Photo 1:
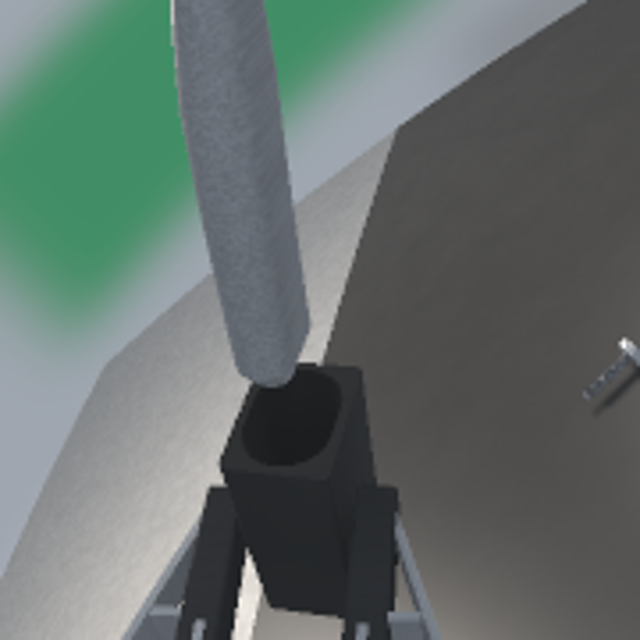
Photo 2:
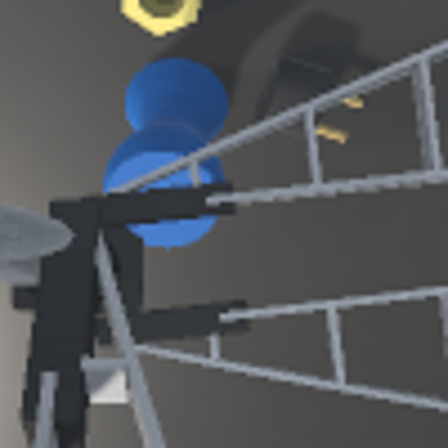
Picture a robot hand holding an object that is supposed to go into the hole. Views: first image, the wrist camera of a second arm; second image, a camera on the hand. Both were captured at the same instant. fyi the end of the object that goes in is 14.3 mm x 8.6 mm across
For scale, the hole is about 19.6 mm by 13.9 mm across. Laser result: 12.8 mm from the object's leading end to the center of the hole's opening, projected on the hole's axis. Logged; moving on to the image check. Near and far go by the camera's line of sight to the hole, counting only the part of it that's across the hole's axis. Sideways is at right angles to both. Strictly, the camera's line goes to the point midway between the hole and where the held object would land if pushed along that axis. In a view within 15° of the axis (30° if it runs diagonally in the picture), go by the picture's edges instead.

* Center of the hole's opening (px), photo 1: [292, 415]
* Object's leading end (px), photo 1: [278, 364]
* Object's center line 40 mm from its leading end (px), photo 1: [230, 98]
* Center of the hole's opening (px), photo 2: [69, 268]
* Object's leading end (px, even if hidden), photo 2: [73, 263]
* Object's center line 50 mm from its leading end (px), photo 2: [24, 252]
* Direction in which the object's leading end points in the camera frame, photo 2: [-0.12, 0.10, 0.99]
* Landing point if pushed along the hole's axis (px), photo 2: [82, 265]
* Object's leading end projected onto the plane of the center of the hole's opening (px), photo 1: [291, 428]
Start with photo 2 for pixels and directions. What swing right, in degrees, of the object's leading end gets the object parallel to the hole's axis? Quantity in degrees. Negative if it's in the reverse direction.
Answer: 0
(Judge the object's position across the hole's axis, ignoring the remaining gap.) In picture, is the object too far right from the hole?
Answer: Yes
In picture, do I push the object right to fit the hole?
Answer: No
